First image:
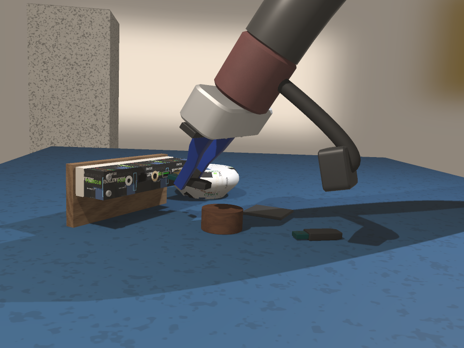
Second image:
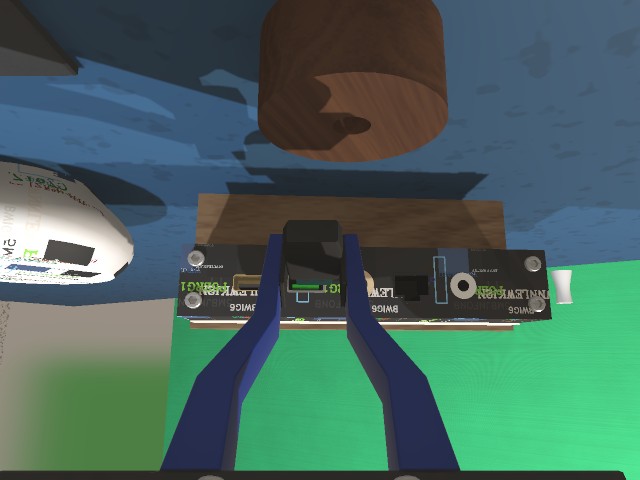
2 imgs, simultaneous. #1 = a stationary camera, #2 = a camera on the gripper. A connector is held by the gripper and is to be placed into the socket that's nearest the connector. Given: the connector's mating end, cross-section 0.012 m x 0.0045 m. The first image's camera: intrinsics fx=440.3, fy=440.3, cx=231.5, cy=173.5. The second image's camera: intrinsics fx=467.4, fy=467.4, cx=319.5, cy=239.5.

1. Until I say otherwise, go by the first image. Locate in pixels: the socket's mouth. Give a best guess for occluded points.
[166, 174]
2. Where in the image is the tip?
[170, 175]
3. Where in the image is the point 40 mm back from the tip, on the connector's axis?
[203, 184]
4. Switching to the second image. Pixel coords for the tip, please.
[314, 278]
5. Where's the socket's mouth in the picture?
[305, 283]
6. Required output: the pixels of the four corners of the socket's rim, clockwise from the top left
[288, 276], [323, 277], [323, 290], [288, 290]
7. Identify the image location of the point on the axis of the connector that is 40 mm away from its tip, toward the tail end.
[312, 238]
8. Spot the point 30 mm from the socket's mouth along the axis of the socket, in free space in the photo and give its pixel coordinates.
[309, 269]
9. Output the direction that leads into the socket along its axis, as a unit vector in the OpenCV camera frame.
[-0.06, 0.23, 0.97]
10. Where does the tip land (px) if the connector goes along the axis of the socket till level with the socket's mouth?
[313, 281]
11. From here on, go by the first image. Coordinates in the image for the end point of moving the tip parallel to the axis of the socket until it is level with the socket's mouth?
[165, 175]
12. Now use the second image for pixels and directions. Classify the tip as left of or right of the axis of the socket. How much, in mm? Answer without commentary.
Right, 2.6 mm
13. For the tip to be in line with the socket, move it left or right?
Left
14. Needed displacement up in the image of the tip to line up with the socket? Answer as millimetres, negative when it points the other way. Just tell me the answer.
-0.8
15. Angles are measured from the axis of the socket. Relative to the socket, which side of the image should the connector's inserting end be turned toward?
Left
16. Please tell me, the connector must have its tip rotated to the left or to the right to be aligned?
To the left.
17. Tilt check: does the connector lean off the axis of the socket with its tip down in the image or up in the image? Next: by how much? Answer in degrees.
Down, 7°
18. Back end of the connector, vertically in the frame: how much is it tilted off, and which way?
7°, up
